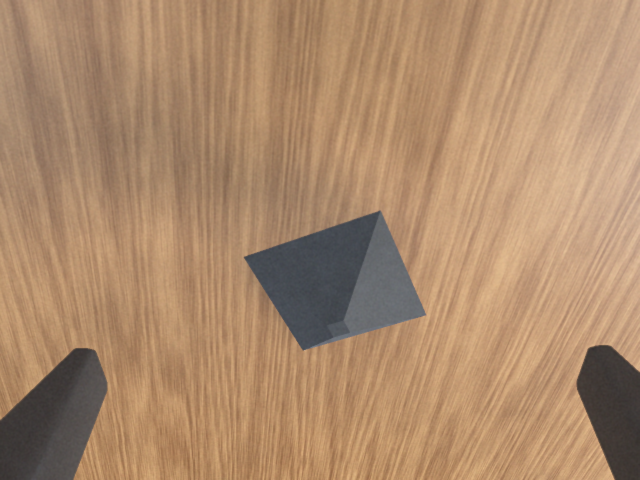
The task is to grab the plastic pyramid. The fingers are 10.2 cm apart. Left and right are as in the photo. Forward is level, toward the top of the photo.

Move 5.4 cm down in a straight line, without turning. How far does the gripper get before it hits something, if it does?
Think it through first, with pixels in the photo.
Path of the gripper's tip: (339, 366) to (337, 222)
Height above the table: 4.2 cm to -1.2 cm
After 4.4 cm, a finger hits the table at (138, 231).
Answer: About 4.4 cm
